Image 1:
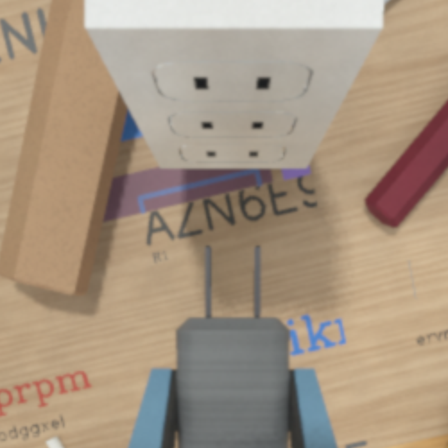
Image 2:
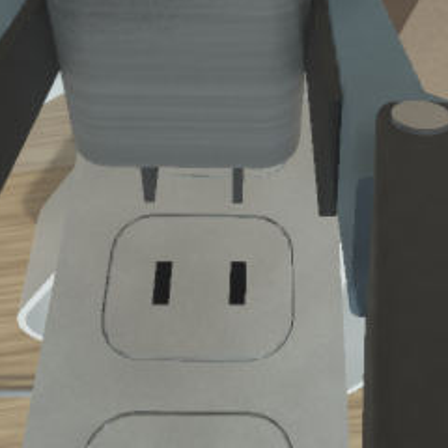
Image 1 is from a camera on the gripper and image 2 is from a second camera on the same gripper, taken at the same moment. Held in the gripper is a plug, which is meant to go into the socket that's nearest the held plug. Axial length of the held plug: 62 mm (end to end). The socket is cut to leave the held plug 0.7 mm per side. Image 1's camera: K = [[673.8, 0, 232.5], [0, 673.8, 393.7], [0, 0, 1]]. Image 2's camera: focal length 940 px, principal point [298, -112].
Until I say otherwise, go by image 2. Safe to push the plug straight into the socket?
Yes. It's lined up and straight, so slide it straight in.
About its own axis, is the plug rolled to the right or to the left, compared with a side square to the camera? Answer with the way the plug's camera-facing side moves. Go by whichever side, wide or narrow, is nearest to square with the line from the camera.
left
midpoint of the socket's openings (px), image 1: [232, 125]
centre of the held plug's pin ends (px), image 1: [232, 246]
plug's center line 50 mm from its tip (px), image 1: [232, 436]
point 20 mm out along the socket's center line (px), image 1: [232, 206]
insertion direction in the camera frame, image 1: [0.00, -0.99, -0.13]
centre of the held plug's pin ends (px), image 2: [195, 184]
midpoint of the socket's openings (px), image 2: [200, 282]
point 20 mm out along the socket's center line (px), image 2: [197, 221]
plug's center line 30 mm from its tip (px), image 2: [188, 55]
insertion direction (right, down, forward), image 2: [-0.05, 0.75, 0.65]
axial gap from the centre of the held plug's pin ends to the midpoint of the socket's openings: 30.0 mm
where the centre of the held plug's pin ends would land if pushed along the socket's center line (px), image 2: [199, 281]
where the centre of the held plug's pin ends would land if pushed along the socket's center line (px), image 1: [232, 125]
